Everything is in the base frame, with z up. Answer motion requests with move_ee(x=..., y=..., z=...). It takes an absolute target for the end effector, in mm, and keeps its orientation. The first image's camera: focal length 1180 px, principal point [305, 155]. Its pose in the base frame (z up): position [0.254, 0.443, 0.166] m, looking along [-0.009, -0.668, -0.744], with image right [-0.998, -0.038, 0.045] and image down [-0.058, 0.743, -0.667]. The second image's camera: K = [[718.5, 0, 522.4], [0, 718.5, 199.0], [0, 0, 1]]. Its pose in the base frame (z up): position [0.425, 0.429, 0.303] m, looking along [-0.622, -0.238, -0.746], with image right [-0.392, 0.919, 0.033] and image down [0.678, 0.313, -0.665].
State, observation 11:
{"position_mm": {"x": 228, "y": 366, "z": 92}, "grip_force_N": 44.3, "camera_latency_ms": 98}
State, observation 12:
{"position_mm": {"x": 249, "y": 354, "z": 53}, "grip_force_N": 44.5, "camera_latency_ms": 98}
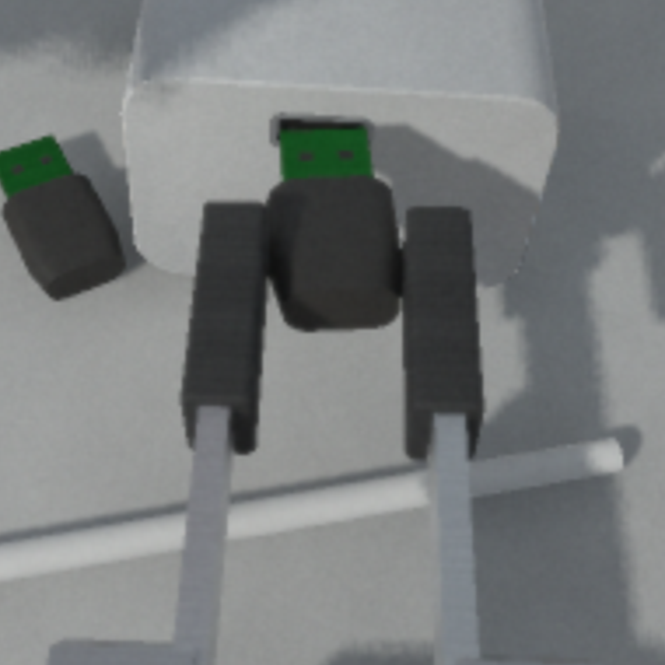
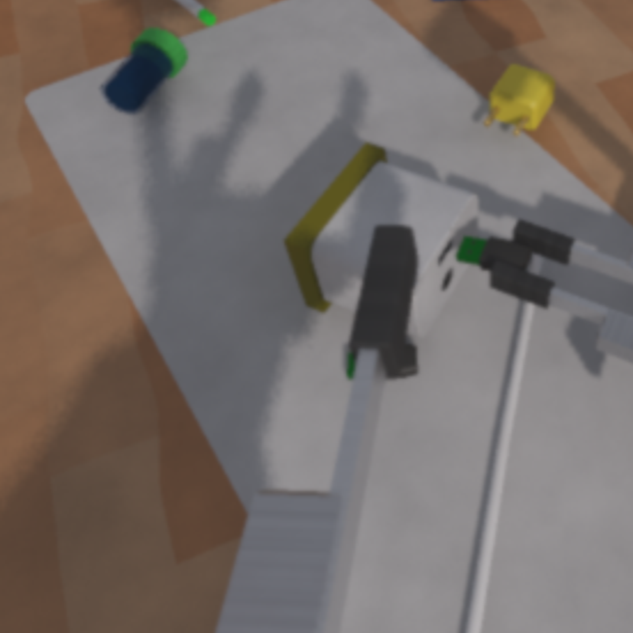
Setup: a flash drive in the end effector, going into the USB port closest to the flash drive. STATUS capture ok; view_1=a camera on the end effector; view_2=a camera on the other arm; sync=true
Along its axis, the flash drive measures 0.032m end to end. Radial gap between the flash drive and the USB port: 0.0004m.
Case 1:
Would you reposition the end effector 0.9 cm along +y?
move_ee(x=249, y=363, z=53)
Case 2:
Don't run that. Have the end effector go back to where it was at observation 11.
move_ee(x=228, y=366, z=92)
